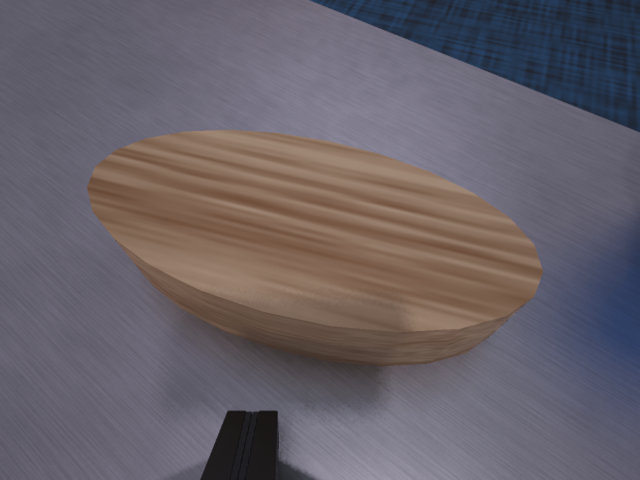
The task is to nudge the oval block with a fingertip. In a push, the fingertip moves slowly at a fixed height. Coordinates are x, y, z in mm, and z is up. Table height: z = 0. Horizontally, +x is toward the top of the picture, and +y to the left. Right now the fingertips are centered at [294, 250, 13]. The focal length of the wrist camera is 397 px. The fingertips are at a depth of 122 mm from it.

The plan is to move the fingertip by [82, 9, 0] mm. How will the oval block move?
It slides, and turns clockwise by about 35° (seen from above).

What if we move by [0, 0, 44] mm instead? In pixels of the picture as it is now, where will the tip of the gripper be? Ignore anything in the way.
[224, 397]

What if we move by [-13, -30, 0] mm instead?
[352, 475]
